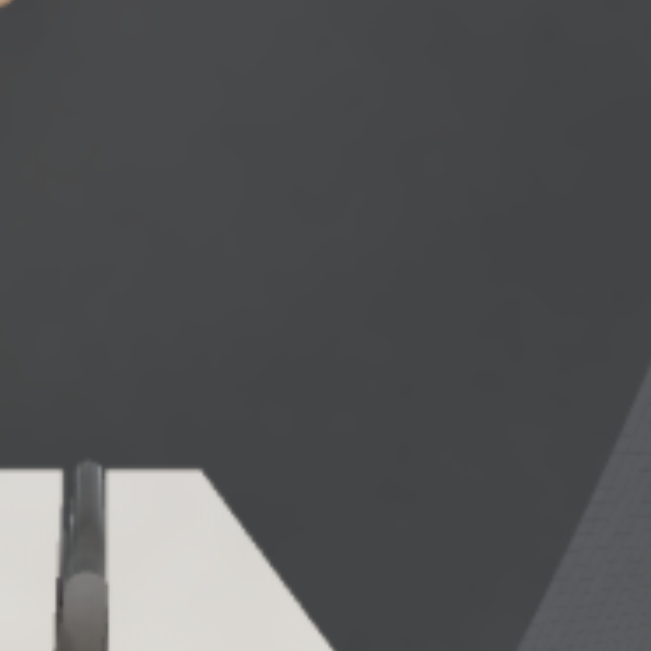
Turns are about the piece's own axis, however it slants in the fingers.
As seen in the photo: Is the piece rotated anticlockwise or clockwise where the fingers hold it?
clockwise
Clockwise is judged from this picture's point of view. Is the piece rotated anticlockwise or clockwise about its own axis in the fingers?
clockwise
